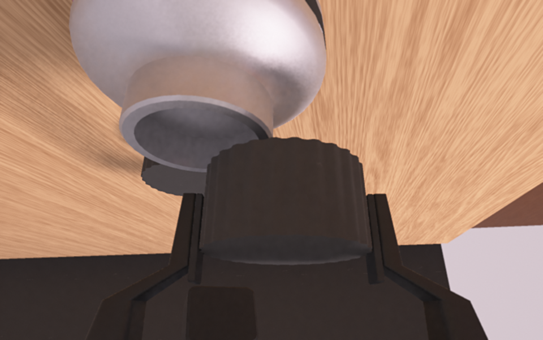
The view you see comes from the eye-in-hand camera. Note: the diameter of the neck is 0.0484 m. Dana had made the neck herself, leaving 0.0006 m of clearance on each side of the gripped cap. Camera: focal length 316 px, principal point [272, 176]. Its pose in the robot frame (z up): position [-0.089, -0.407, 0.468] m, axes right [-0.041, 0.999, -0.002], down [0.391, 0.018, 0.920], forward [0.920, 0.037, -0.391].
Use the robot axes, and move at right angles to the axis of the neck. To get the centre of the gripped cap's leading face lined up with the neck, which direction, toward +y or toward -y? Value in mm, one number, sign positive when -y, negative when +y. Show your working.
Move to the right ≈ -29.1 mm, along [0.06, 1.00, 0.00]
Move further from the camera ≈ -8.1 mm, along [1.00, -0.06, 0.00]
y: -29.1 × 1.0 + -8.1 × -0.06 = -28.6 mm
Answer: 28.6

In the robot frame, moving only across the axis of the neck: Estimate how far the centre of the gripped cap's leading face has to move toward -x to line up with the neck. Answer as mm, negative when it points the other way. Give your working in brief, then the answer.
Move to the right ≈ -29.1 mm, along [0.06, 1.00, 0.00]
Move further from the camera ≈ -8.1 mm, along [1.00, -0.06, 0.00]
x: -29.1 × 0.06 + -8.1 × 1.0 = -9.8 mm
Answer: 9.8

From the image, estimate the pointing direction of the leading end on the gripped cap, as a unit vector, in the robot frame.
[0.00, 0.01, -1.00]

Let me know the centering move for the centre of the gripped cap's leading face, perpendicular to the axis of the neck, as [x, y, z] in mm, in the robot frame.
[-9.9, -28.5, 0.0]

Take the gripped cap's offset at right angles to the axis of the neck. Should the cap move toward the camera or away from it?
toward

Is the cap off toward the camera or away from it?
away

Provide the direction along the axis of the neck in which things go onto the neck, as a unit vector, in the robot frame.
[0.00, 0.00, -1.00]
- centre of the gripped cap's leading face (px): [284, 175]
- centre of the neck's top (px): [199, 143]
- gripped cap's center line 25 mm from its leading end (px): [284, 247]
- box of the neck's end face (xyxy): [121, 100, 269, 172]
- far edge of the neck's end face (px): [205, 172]
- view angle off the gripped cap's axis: 67°
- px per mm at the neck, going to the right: 3.1
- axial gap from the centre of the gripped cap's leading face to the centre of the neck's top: 6.4 mm
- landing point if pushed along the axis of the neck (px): [284, 159]
